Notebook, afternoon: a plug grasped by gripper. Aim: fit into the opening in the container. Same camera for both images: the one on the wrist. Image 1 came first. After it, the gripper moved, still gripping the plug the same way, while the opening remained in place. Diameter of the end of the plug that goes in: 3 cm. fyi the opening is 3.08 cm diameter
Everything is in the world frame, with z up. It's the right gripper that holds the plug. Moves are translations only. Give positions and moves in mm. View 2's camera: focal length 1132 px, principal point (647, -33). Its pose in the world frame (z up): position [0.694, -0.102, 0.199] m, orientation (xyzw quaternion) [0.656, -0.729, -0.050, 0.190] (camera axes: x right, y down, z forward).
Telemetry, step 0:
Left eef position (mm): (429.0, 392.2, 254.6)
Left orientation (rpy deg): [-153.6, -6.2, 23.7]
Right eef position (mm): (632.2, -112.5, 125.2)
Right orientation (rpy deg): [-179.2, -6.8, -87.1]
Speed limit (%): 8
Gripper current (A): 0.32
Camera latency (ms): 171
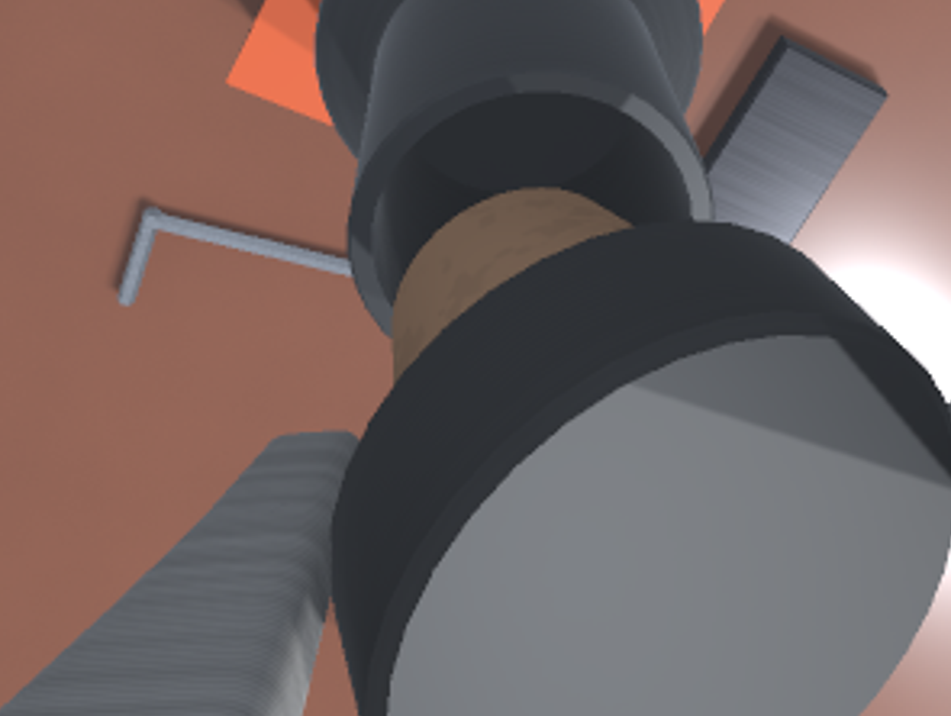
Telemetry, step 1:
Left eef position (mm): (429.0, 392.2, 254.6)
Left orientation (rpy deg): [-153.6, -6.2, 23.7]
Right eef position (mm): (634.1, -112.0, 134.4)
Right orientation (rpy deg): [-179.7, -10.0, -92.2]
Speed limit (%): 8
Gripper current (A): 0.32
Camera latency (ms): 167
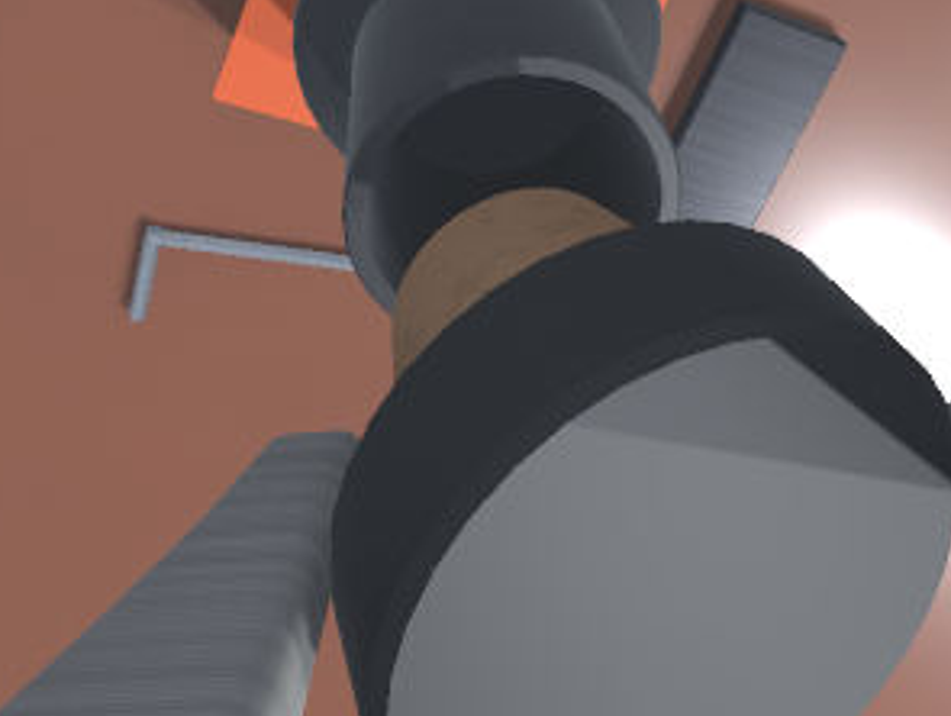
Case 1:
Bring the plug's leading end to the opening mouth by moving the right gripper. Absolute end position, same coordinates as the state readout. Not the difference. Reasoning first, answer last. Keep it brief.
Now at (634.1, -112.0, 134.4)
Move by (0.0, -1.7, -15.5)
x: 634.1 + 0.0 = 634.1
y: -112.0 - 1.7 = -113.7
z: 134.4 - 15.5 = 118.9
So: (634.1, -113.7, 118.9)

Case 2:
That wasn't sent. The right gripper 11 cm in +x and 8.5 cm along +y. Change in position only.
(110.0, 85.0, 0.0)
